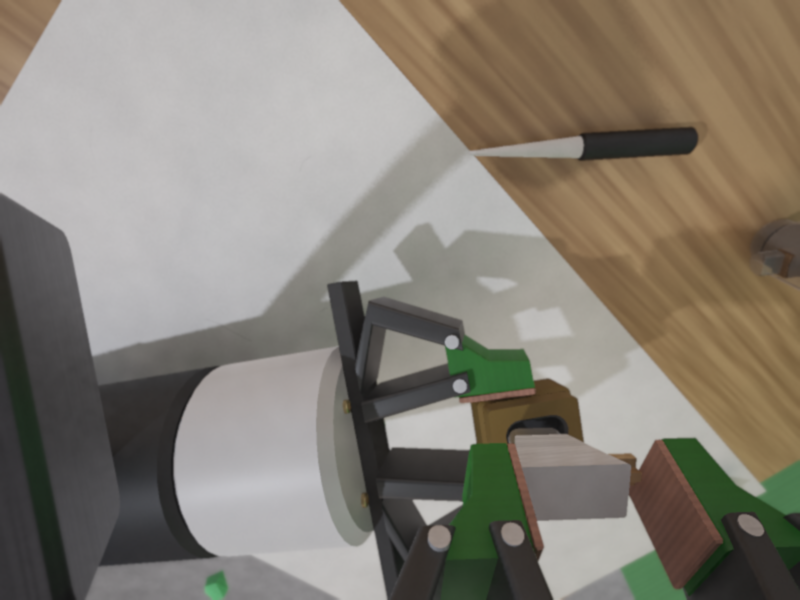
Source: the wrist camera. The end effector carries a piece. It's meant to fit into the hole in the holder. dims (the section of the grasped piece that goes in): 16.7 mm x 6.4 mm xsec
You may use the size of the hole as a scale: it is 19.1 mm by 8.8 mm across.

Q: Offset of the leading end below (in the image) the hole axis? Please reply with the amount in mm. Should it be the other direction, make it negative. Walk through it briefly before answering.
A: Leading end at [533, 437], hole at [537, 433]
Gap along the axis ≈ 2.3 mm
Pushed straight in, it lands at [530, 434]
Its miss has a component of 1.0 px toward the bottom of the picture
Scale that way ≈ 3.04 px/mm
Offset = 1.0 / 3.04 = 0.3 mm
Answer: 0.3

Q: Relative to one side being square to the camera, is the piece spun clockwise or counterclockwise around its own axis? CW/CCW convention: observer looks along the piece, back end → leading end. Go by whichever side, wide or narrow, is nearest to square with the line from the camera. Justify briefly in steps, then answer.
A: Across its leading end, its midline runs from [509, 437] to [557, 436]
Square to the camera, that would run from [513, 450] to [554, 423]
So it's rolled about 34° clockwise
Answer: clockwise

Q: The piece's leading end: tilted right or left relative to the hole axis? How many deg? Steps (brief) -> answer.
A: Leading end at [533, 437]
20 mm back along its center line: [557, 471]
If it were straight, that would be at [559, 461]
The difference has a component of 1.2 px left
At about 3.55 px/mm, that's 1.2 / 3.55 = 0.3 mm
Its back end leans asin(0.3 / 20) = 1° that way, so its leading end points right
Answer: right, 1°

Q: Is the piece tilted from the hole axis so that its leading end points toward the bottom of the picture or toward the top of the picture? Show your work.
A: Leading end at [533, 437]
20 mm back along its center line: [557, 471]
If it were straight, that would be at [559, 461]
The difference has a component of 10.4 px toward the bottom of the picture
At about 3.59 px/mm, that's 10.4 / 3.59 = 2.9 mm
Its back end leans asin(2.9 / 20) = 8° that way, so its leading end points toward the top of the picture
Answer: up

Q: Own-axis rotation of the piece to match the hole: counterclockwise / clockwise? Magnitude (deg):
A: counterclockwise, 8°
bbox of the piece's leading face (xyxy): [509, 427, 557, 446]
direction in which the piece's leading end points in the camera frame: [-0.04, -0.17, 0.99]
